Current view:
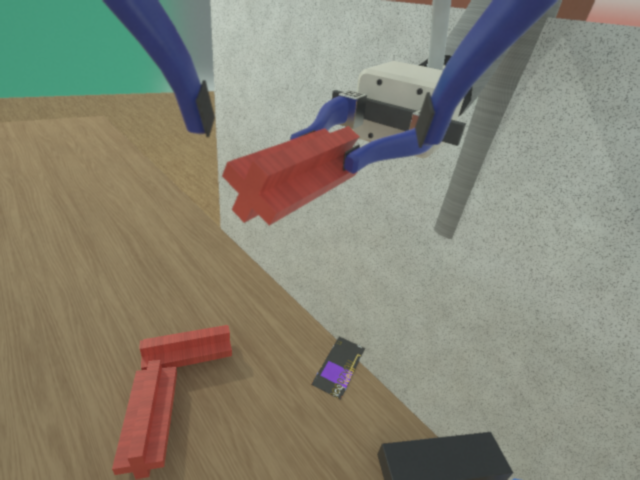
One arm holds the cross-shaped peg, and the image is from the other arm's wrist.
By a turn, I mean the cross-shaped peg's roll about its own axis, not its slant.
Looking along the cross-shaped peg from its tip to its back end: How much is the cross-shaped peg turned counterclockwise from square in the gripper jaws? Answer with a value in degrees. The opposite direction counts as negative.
-26
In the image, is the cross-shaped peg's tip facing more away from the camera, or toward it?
toward
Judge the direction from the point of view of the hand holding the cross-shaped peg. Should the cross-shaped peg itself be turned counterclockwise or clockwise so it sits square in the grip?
clockwise
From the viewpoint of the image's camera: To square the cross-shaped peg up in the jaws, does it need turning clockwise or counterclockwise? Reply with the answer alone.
counterclockwise
